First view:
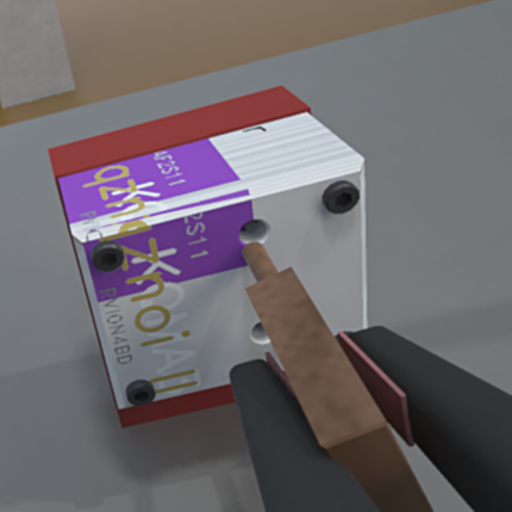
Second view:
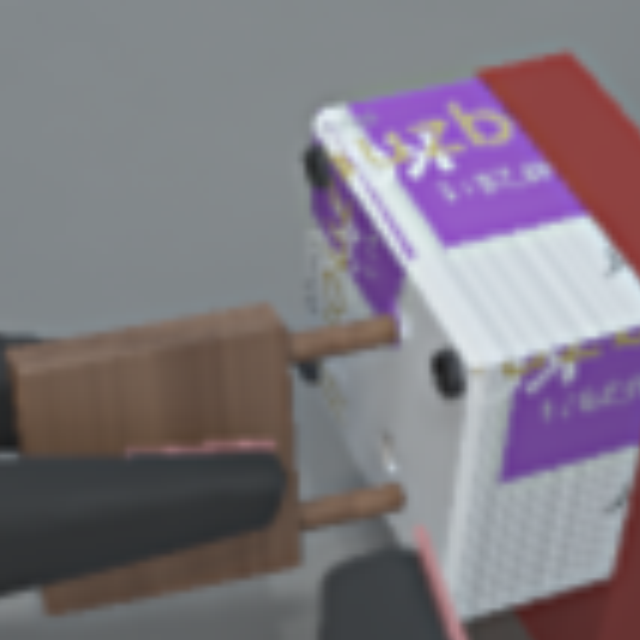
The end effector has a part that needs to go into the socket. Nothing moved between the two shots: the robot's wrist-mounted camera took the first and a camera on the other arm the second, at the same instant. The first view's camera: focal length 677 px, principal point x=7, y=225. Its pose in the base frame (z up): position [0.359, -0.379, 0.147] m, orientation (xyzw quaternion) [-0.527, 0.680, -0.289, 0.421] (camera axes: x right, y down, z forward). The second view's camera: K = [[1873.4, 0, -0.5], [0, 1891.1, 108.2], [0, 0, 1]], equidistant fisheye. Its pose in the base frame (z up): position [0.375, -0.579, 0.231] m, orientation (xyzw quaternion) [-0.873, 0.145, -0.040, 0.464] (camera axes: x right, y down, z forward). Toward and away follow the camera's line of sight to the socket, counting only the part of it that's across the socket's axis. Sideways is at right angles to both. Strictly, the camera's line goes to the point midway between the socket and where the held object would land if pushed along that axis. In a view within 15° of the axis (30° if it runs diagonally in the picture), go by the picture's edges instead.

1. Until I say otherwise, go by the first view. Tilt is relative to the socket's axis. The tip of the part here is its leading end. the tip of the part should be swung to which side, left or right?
left
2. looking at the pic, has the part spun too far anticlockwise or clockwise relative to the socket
anticlockwise
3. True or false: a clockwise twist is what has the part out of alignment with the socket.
False
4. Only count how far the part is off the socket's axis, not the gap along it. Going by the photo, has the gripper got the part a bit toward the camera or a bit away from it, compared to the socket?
A bit away from the camera, 3.7 mm.
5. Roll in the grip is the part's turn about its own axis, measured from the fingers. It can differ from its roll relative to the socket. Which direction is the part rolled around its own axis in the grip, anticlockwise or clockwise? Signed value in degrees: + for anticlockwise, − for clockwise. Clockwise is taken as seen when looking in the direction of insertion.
15
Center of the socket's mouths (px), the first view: x=259, y=284
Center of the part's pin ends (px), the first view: x=277, y=293
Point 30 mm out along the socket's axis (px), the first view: x=327, y=389
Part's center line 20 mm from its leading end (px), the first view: x=314, y=360
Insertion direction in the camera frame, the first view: [-0.04, -0.49, 0.87]
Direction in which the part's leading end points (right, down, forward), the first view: [0.02, -0.50, 0.86]
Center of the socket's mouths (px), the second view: x=394, y=382
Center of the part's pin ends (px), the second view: x=399, y=414
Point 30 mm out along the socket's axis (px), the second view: x=182, y=434
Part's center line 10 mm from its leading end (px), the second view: x=328, y=428
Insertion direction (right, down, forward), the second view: [0.97, -0.19, 0.16]
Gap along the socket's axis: 0.5 mm
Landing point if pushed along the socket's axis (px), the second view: x=402, y=413
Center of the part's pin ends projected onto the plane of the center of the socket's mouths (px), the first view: x=276, y=291
